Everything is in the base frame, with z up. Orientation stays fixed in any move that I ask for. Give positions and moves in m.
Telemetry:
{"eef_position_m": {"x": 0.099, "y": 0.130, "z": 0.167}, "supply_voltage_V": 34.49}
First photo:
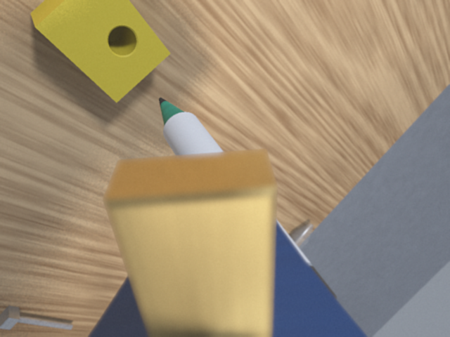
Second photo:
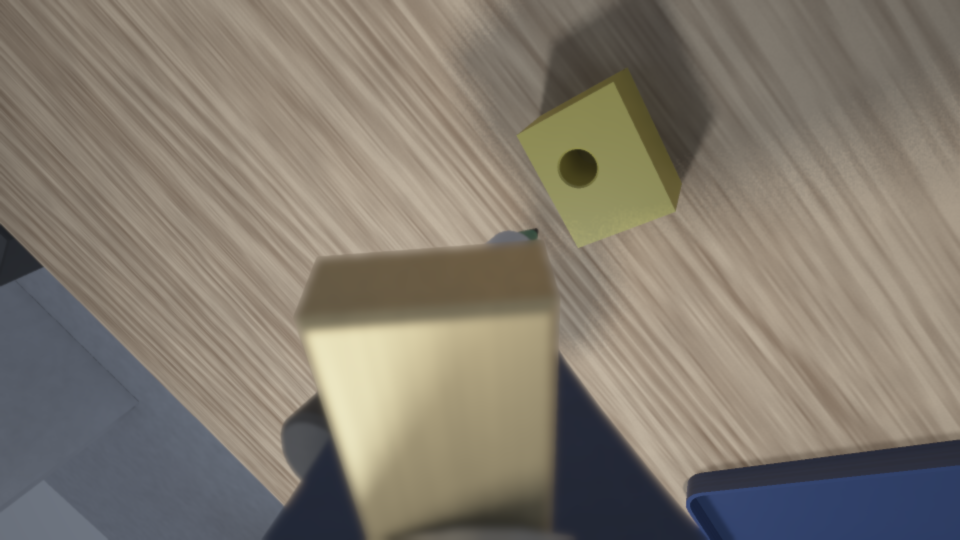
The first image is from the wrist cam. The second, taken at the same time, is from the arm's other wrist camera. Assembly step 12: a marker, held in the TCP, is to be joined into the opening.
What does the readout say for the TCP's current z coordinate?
0.167 m

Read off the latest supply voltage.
34.49 V

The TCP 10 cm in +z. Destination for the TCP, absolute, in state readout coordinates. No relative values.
{"x": 0.099, "y": 0.130, "z": 0.267}
